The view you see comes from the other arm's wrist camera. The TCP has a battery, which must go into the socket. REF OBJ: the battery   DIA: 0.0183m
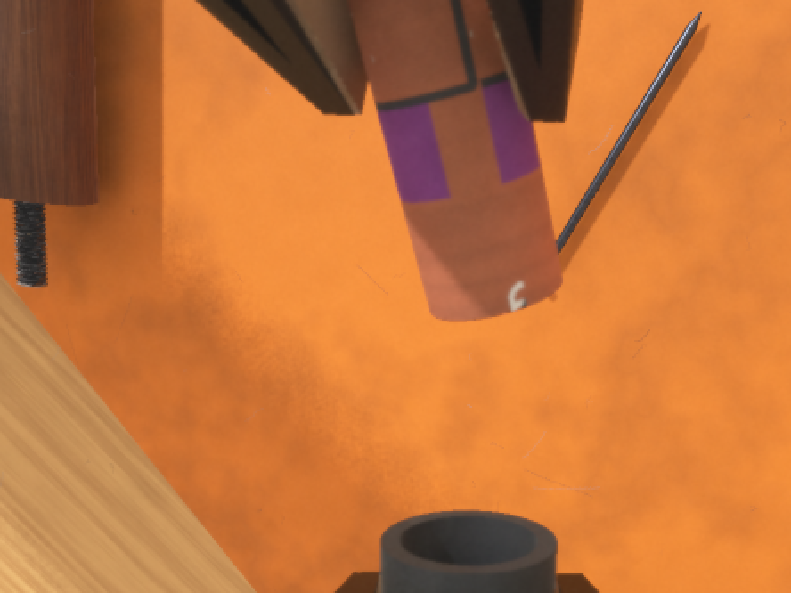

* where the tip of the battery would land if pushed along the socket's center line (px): (491, 538)
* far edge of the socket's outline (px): (470, 516)
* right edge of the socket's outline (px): (537, 540)

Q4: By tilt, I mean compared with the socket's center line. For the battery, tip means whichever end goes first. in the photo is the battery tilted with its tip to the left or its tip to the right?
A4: right
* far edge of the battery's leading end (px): (493, 280)
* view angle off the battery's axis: 74 degrees

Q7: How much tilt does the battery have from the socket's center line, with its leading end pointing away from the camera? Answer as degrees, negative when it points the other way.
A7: 10

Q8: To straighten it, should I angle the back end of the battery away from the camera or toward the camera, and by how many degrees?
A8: Away from the camera, 10 degrees
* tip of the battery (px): (496, 297)
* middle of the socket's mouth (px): (469, 539)
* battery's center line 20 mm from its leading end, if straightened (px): (500, 136)

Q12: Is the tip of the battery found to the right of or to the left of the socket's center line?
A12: right
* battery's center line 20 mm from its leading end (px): (461, 141)
